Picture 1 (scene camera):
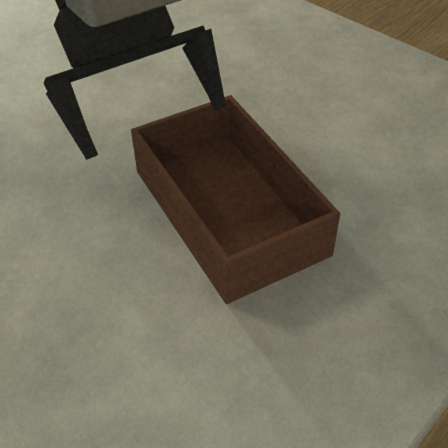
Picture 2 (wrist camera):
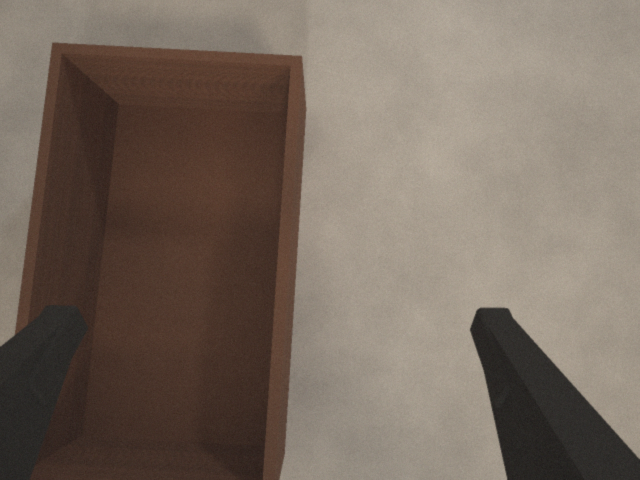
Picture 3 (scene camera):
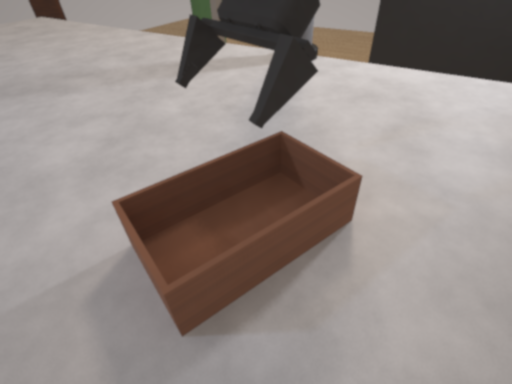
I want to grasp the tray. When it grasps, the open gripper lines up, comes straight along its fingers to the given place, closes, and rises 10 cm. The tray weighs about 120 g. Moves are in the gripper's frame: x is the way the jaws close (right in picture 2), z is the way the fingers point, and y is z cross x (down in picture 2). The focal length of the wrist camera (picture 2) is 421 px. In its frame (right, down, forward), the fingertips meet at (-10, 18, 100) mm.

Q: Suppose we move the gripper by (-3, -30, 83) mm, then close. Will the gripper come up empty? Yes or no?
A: Yes

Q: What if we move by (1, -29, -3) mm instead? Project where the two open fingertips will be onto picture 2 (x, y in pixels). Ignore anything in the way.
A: (28, 226) and (515, 229)

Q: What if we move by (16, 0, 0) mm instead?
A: (152, 317) and (540, 319)

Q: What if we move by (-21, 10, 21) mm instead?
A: (56, 282) and (373, 283)
